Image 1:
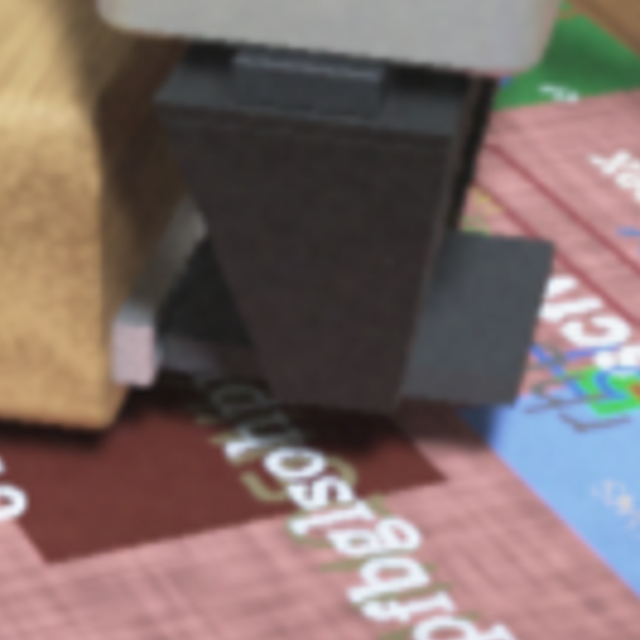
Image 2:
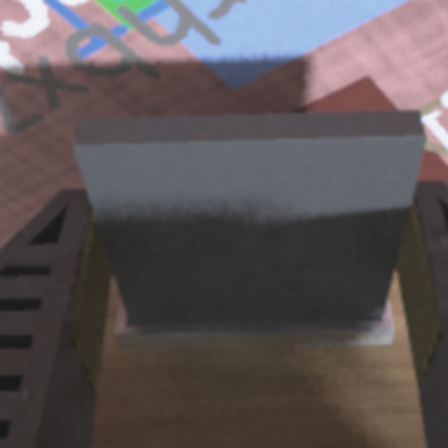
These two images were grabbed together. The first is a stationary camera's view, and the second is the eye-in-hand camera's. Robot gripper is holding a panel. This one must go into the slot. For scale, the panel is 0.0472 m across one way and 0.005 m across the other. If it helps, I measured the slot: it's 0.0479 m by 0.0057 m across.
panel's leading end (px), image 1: (199, 282)
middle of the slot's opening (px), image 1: (191, 280)
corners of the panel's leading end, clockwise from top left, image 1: (231, 203), (231, 232), (164, 367), (164, 337)
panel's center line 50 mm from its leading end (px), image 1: (525, 319)
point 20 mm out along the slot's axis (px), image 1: (321, 294)
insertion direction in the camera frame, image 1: [-0.99, -0.11, 0.05]
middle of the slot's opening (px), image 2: (253, 309)
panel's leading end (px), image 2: (255, 306)
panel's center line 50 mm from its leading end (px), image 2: (248, 135)
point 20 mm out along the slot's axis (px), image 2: (251, 255)
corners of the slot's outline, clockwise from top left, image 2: (128, 297), (378, 293), (383, 321), (125, 326)
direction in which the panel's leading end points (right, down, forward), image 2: [0.04, 0.70, 0.71]
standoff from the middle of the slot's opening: 1.3 mm
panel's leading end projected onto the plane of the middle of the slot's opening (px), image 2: (255, 309)
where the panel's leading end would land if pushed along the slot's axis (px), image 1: (190, 281)
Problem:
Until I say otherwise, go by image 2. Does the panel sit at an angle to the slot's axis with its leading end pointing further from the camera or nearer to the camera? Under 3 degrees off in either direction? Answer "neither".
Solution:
neither
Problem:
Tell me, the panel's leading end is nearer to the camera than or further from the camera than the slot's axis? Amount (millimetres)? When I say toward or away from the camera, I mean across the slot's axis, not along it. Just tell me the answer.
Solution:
0.0 mm
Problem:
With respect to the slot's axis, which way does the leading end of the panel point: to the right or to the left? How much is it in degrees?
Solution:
0 degrees
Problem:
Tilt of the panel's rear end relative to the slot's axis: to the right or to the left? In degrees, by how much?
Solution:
0 degrees
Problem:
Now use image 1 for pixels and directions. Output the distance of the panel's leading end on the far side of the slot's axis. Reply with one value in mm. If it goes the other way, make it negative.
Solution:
-0.3
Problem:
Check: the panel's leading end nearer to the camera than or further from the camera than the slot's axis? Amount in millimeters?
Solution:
nearer, 0.3 mm
